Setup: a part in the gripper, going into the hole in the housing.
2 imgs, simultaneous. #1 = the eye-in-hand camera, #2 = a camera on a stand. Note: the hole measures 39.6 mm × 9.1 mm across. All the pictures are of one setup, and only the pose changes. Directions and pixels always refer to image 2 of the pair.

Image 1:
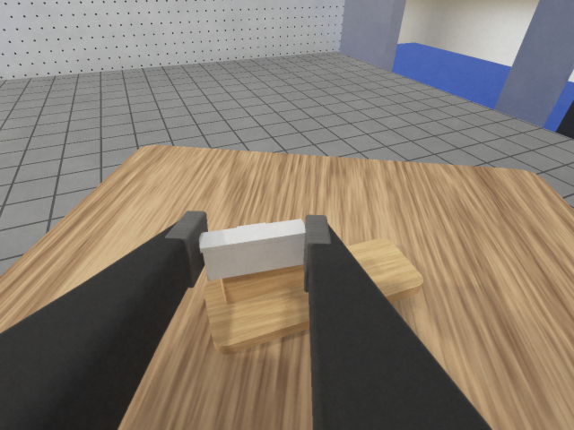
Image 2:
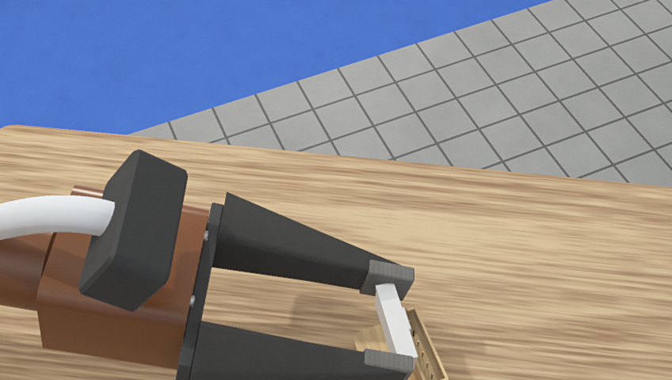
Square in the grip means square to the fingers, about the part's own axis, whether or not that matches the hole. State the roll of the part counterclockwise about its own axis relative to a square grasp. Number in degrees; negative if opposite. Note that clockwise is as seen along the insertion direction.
+17.7
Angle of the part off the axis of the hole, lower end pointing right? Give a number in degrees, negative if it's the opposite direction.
-2.3

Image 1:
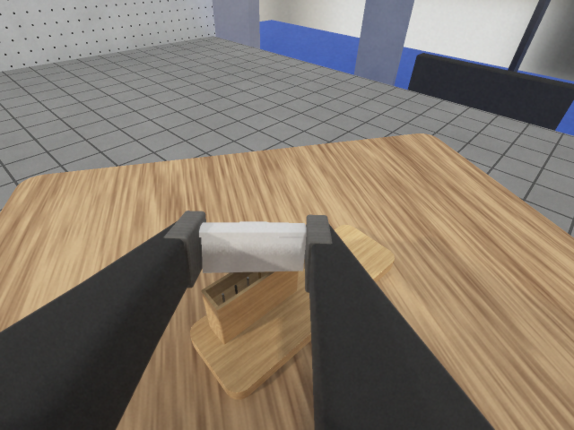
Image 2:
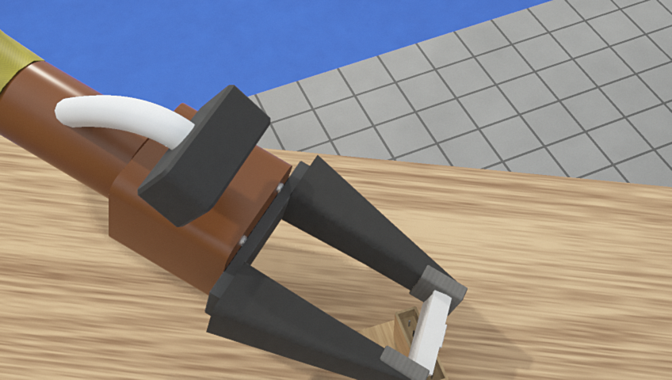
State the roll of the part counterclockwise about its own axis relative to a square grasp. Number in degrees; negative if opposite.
+10.5
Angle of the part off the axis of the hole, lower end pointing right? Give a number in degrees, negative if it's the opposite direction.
-17.4
